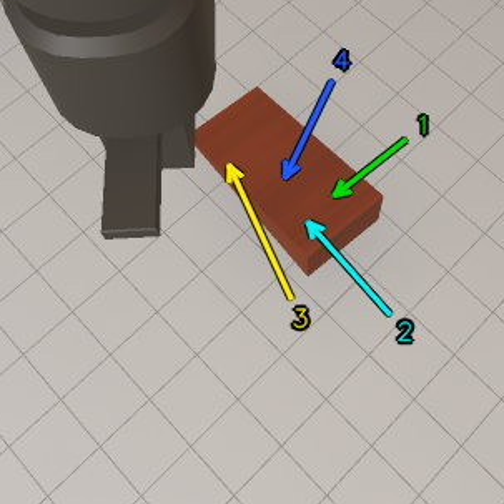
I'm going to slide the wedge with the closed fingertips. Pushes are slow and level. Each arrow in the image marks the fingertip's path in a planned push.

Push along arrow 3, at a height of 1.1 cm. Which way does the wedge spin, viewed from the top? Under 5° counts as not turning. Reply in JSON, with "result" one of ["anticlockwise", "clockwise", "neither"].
{"result": "clockwise"}
